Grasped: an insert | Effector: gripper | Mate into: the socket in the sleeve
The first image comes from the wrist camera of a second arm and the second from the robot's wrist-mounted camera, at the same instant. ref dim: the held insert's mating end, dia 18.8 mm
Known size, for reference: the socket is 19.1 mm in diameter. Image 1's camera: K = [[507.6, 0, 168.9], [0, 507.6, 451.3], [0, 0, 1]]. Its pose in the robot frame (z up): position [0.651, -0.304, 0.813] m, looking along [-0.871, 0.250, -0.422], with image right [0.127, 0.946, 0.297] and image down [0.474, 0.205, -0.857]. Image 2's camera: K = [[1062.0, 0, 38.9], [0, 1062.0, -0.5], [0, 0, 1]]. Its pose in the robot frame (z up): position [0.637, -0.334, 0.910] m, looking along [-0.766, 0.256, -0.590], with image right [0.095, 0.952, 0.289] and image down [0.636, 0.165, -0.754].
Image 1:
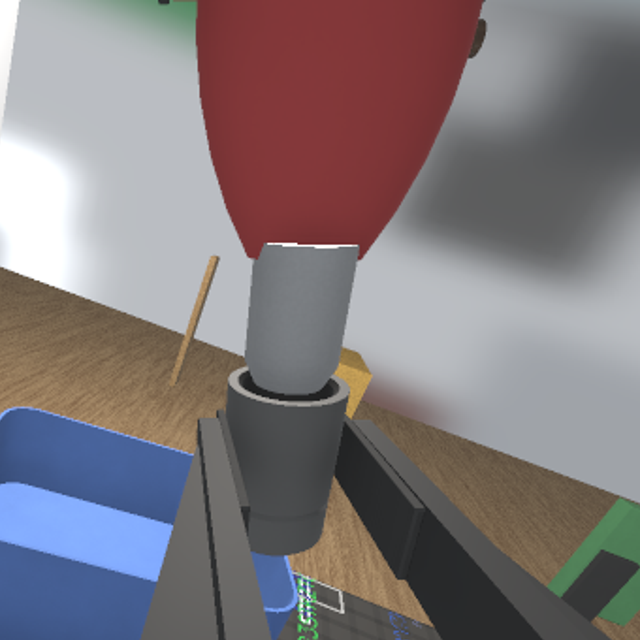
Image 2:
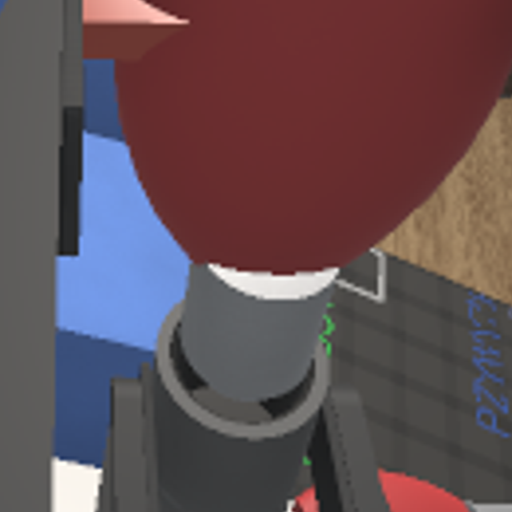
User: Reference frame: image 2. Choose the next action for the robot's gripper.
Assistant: It's lined up and straight, so push it straight in.
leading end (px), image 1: [287, 381]
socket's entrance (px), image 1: [287, 382]
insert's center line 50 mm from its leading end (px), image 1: [326, 91]
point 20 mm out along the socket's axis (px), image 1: [300, 283]
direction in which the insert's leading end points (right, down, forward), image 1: [-0.01, 0.88, 0.47]
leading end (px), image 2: [241, 356]
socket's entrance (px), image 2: [241, 356]
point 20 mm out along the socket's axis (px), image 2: [260, 273]
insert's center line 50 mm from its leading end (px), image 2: [296, 115]
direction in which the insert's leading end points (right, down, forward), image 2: [-0.01, 0.77, 0.64]
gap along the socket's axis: 0.2 mm
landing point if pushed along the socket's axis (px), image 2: [241, 356]
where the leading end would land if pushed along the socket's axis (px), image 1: [287, 382]
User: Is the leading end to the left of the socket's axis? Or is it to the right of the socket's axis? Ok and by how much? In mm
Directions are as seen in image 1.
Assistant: 0.0 mm
